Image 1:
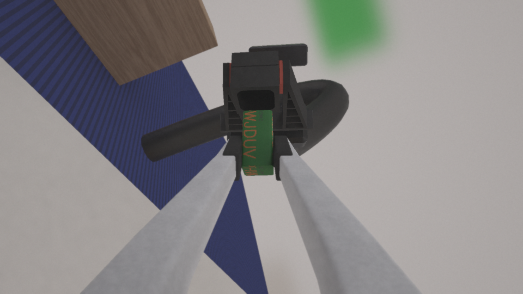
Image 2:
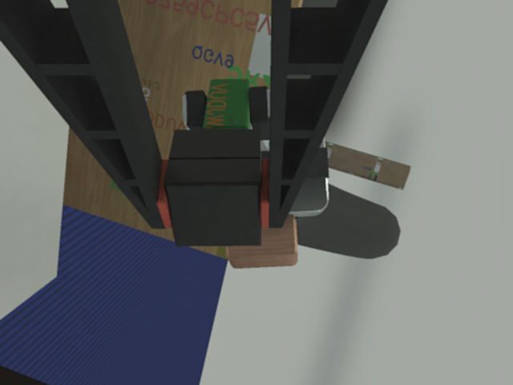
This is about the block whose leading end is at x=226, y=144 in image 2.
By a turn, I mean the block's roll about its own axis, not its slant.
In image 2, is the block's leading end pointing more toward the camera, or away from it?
Toward
